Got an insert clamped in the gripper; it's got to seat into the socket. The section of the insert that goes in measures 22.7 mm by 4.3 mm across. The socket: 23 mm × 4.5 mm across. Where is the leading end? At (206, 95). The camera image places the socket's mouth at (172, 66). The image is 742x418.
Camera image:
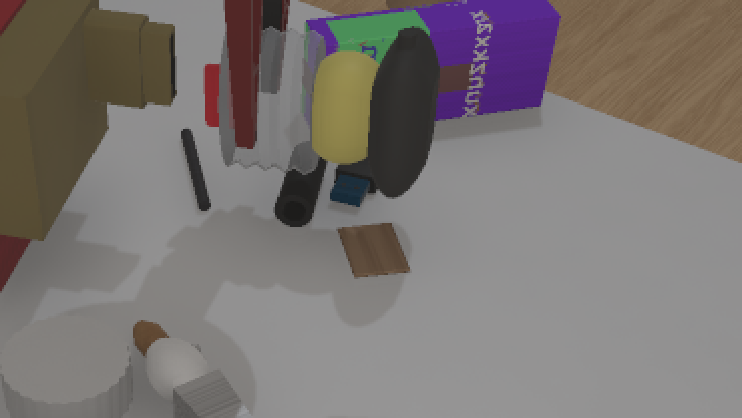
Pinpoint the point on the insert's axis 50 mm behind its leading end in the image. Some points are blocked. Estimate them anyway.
(344, 108)
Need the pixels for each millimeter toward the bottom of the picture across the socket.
3.1
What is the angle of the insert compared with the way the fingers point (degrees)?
87 deg
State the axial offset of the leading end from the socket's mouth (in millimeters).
7.8 mm
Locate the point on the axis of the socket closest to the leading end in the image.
(194, 69)
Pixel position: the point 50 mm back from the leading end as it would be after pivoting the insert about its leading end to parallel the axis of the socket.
(344, 113)
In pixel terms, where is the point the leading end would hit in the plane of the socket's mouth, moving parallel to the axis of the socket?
(185, 92)
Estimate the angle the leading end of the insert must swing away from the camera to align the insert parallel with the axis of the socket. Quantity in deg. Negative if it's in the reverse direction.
-1
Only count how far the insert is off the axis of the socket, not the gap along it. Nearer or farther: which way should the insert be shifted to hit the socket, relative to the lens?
Nearer
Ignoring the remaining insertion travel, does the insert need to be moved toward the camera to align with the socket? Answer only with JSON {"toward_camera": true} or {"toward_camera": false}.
{"toward_camera": true}
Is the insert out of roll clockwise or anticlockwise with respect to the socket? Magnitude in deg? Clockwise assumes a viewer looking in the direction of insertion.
Clockwise, 3 deg
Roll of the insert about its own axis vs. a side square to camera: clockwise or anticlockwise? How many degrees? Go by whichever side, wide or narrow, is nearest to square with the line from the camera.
Anticlockwise, 28 deg
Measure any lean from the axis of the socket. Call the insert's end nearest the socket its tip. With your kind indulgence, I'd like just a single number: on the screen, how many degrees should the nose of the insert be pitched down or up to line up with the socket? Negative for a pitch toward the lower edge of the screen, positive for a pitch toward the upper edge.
+2°
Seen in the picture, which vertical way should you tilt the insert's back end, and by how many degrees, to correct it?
Down, 2°
